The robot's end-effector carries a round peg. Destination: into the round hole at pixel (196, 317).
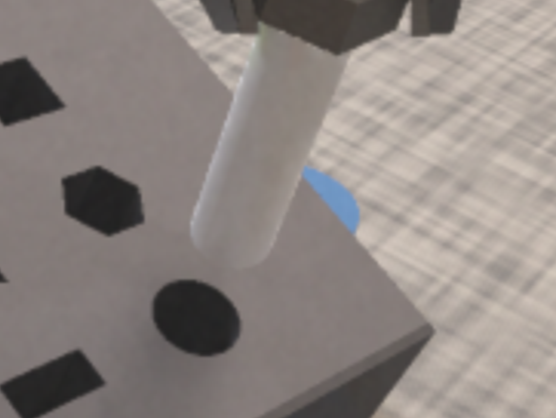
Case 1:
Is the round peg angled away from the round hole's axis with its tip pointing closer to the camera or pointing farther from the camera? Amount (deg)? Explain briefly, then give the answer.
If it were straight, the round peg would be seen about 45° from end-on
It's seen about 40° from end-on
Its tail end leans 45 - 40 = 5° closer to the camera, so its tip points farther from the camera
Answer: 5° farther
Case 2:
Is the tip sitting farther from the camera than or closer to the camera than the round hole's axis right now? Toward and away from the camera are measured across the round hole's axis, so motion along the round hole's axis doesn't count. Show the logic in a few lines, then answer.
Tip at (230, 236), round hole at (196, 317)
Gap along the axis ≈ 8.3 mm
Pushed straight in, it lands at (208, 274)
Its miss has a component of 42.9 px farther from the camera
Scale that way ≈ 5.63 px/mm
Offset = 42.9 / 5.63 = 7.6 mm
Answer: Farther
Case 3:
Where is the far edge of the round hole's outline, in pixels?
(214, 287)
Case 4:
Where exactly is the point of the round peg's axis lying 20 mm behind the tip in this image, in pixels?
(267, 138)
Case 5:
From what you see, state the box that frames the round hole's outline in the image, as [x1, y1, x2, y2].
[151, 279, 240, 356]
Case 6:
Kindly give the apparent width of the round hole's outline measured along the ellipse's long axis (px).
94
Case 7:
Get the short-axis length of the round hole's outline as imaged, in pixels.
71
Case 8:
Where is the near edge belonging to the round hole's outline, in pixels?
(178, 348)
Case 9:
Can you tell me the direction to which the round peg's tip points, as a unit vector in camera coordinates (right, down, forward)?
[-0.33, 0.65, 0.68]
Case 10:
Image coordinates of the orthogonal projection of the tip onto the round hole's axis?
(218, 279)
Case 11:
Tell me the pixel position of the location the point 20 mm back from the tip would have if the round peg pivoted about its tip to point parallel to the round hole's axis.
(287, 137)
